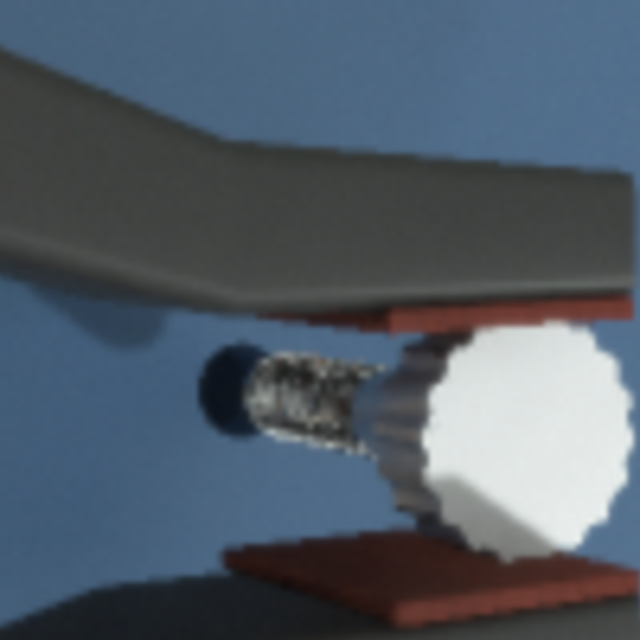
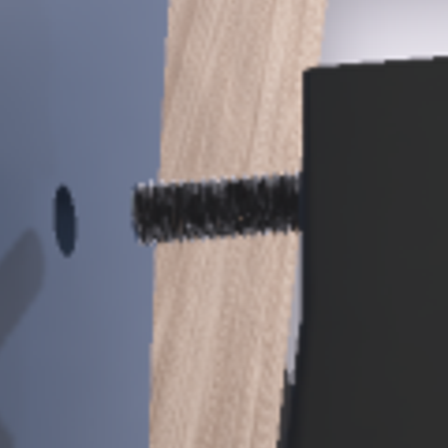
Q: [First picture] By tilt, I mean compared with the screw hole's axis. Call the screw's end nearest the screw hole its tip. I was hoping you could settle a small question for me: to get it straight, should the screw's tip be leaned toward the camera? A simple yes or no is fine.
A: No
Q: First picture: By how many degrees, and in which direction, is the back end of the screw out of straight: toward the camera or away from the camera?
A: 2°, away from the camera
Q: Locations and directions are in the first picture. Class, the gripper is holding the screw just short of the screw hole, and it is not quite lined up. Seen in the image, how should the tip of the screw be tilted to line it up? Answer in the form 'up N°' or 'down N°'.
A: down 2°
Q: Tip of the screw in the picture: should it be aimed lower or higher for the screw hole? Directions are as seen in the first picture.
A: lower
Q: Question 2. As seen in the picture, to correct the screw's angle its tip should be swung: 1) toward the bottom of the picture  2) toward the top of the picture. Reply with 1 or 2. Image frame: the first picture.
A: 1
